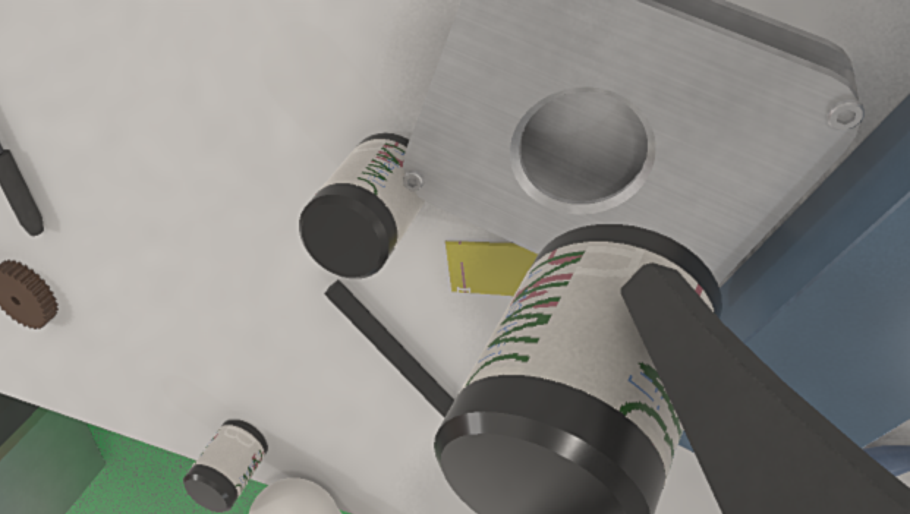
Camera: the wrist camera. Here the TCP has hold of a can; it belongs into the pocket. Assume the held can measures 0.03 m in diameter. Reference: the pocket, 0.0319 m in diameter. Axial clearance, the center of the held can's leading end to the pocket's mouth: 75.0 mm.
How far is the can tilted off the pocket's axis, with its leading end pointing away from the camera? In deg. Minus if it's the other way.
-7
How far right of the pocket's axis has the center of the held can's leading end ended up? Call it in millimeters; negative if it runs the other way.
16.4
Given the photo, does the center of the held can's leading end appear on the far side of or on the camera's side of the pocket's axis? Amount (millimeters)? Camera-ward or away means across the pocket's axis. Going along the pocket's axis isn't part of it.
16.5 mm to the camera's side
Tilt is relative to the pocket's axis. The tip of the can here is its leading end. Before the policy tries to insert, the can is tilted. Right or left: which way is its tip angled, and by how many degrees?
Right, 6 degrees
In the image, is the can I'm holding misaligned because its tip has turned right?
Yes
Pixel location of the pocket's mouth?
[579, 154]
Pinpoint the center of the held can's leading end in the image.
[622, 289]
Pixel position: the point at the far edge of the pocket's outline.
[563, 206]
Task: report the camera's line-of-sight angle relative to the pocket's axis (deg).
27
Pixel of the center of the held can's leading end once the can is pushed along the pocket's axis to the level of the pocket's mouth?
[668, 105]
